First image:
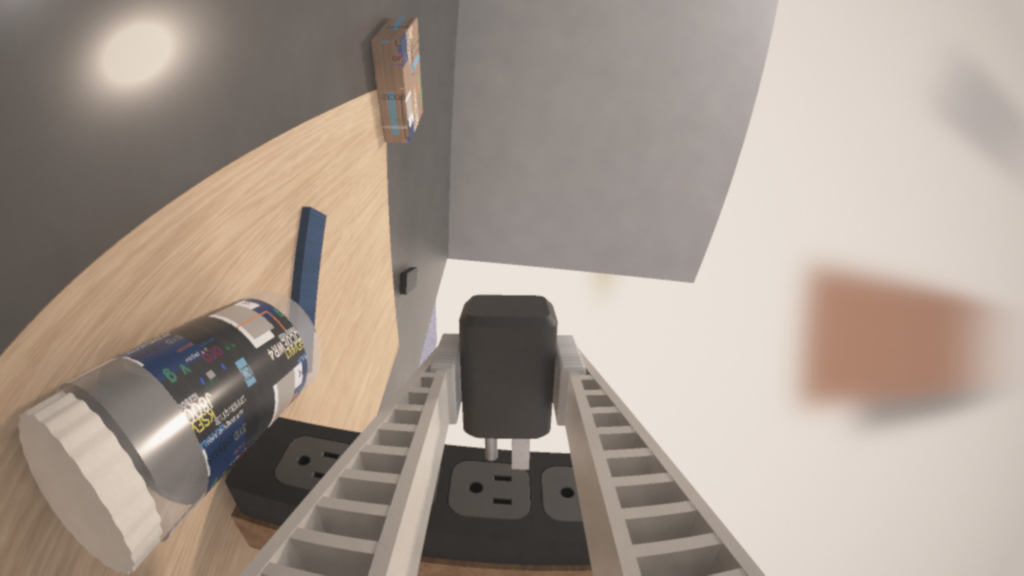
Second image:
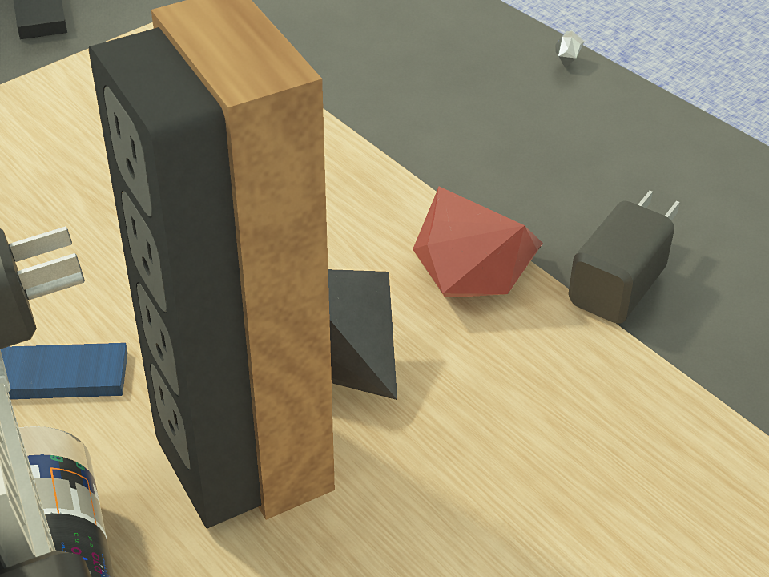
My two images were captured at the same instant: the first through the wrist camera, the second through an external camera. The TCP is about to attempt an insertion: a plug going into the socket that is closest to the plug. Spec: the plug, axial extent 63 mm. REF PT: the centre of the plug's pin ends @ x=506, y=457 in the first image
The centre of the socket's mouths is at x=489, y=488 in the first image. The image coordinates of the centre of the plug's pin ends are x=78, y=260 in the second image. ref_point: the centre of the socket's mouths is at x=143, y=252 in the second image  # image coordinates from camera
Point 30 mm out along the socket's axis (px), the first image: x=495, y=439
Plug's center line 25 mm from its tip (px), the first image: x=507, y=404
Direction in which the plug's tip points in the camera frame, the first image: [-0.02, 0.96, 0.28]
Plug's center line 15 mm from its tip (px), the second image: x=29, y=276
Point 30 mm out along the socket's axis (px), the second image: x=49, y=284
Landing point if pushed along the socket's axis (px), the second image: x=141, y=239
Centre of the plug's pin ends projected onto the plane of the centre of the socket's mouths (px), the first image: x=502, y=489
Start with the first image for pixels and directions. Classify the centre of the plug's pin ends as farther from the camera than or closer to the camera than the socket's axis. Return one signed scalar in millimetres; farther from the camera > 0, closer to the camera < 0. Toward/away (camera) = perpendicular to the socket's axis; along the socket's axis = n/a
0.3
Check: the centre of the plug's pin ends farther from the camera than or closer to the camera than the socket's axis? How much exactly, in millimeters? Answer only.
0.3 mm farther
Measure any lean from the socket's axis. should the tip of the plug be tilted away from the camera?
yes
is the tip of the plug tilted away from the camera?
no
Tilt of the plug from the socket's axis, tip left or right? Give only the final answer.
Right
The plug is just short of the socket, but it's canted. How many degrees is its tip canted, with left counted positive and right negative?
-5°
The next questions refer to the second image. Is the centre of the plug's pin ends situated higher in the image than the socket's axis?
Yes
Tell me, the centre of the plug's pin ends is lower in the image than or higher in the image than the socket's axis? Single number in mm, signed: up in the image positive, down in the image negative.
3.8
